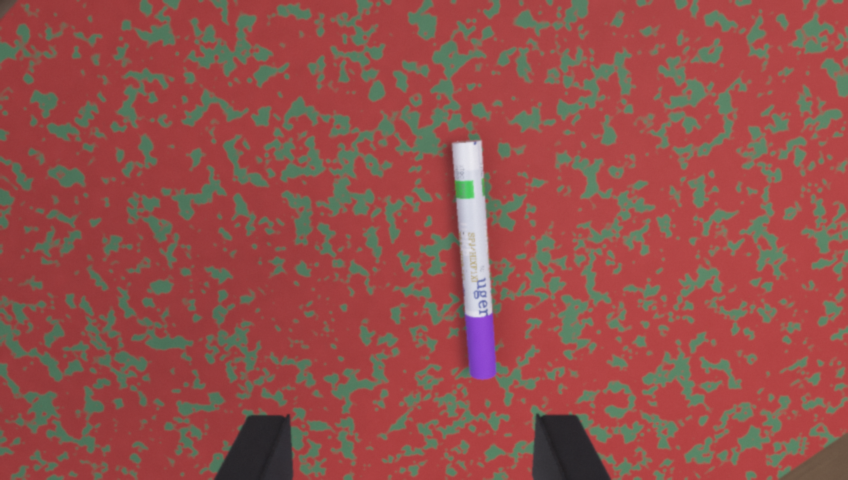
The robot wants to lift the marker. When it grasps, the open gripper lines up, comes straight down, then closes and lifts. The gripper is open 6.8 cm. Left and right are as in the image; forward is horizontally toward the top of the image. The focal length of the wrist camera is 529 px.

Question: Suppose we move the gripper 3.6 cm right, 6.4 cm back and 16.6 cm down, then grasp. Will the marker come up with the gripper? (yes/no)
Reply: yes
